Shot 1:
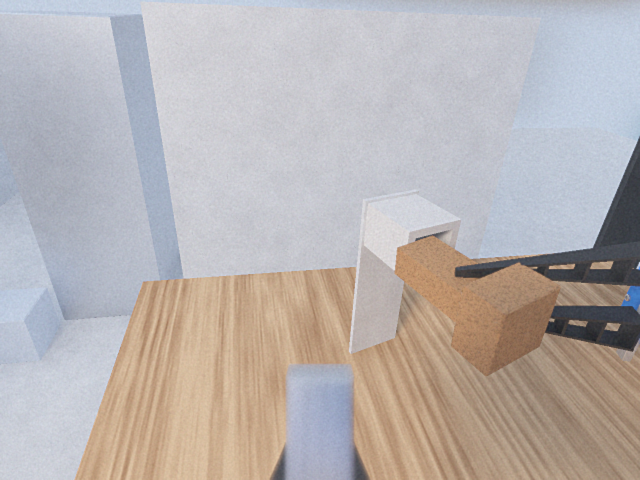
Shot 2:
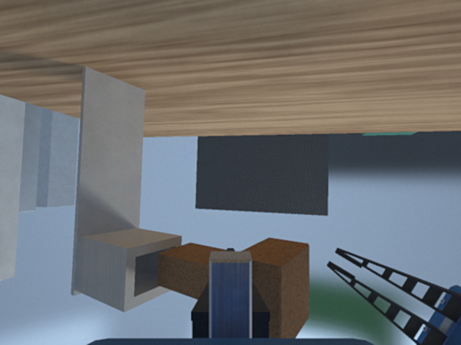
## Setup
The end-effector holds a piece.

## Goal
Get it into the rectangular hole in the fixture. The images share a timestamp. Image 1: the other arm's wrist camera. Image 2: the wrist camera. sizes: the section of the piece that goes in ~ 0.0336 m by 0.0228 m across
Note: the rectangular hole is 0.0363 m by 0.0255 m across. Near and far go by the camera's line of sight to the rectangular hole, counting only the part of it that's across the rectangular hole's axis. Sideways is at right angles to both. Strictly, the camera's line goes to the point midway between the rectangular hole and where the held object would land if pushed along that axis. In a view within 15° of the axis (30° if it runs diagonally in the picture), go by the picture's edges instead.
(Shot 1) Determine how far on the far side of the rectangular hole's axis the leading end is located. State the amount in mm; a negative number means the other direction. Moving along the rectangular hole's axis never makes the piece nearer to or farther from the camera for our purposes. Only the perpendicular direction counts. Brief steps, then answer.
Shot 1: leading end at [413, 254], rectangular hole at [431, 248]
Shot 2: leading end at [175, 262], rectangular hole at [156, 269]
Let g be the gap along the axis, d the offset away from shot 1's camera, and s the offset downward in shot 1
s ≈ 11.7 mm
In shot 1 it looks -7.9 mm out along the axis: 0.79 g + 0.61 d - 0.01 s = -7.9
In shot 2 it looks 11.5 mm out along the axis: 0.72 g - 0.68 d + 0.16 s = 11.5
Solving: g = 0.6 mm, d = -13.5 mm
Answer: -13.5
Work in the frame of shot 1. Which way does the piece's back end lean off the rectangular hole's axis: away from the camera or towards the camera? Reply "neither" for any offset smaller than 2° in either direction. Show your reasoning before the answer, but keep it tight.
Leading end at [413, 254]
50 mm back along its center line: [464, 290]
If it were straight, that would be at [462, 291]
The difference has a component of 0.9 px away from the camera
At about 0.84 px/mm, that's 0.9 / 0.84 = 1.1 mm
Its back end leans asin(1.1 / 50) = 1° that way, so its leading end points towards the camera
Answer: neither
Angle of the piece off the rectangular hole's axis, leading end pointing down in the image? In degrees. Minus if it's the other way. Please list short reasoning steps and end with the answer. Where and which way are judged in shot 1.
Leading end at [413, 254]
50 mm back along its center line: [464, 290]
If it were straight, that would be at [462, 291]
The difference has a component of 1.6 px up in the image
At about 1.55 px/mm, that's 1.6 / 1.55 = 1.0 mm
Its back end leans asin(1.0 / 50) = 1° that way, so its leading end points down in the image
Answer: 1
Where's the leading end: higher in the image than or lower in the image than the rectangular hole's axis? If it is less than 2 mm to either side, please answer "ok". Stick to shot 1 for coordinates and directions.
Lower
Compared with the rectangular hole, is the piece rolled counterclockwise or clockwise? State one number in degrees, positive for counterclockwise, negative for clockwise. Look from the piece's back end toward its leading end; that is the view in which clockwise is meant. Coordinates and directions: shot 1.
3
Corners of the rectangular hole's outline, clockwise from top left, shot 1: [415, 238], [453, 229], [446, 257], [410, 267]
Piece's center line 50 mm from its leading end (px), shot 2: [230, 277]
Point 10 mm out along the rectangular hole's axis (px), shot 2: [166, 272]
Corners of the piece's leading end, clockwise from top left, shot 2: [157, 253], [190, 242], [190, 270], [157, 285]
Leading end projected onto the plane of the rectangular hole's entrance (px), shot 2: [174, 262]
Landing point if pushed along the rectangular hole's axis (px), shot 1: [413, 254]
